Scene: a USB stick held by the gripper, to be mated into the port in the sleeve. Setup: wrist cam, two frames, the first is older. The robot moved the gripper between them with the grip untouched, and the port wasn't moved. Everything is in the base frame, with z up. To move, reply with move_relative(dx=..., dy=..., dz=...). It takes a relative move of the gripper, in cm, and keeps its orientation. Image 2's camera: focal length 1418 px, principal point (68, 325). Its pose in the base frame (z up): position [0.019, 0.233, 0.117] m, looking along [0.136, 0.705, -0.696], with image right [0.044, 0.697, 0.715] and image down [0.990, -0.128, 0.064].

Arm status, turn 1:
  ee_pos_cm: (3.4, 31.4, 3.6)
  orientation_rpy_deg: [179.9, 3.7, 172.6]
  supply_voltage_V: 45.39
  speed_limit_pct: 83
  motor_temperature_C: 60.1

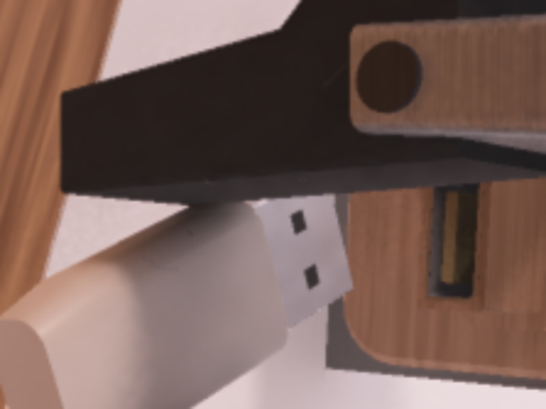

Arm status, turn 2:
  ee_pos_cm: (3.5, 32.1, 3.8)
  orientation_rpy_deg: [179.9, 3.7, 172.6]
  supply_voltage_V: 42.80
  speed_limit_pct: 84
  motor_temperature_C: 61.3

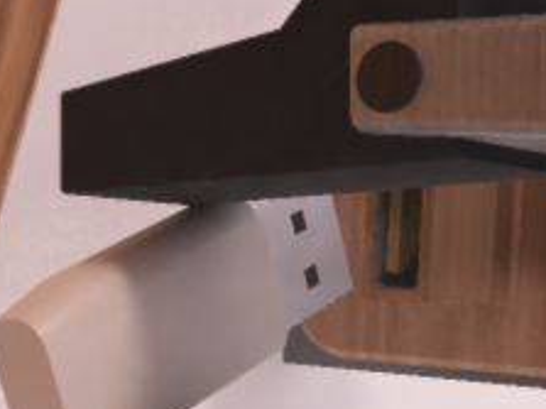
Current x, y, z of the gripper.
(3.5, 32.1, 3.8)
